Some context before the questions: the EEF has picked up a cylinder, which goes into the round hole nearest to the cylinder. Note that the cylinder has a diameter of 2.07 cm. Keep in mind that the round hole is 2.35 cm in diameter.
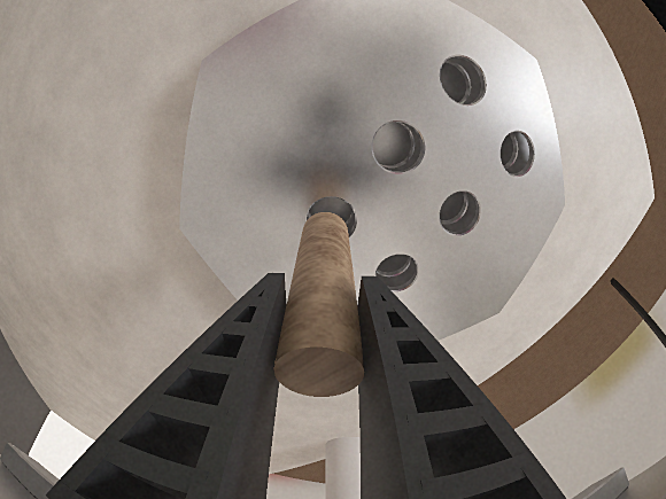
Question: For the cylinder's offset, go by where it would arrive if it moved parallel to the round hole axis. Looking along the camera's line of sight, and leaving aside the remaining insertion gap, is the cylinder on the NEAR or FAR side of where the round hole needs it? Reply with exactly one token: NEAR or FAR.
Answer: FAR
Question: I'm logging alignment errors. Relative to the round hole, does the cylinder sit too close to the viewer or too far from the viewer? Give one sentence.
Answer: It sits too far from the viewer.
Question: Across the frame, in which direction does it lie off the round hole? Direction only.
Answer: left
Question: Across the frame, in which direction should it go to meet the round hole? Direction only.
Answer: right
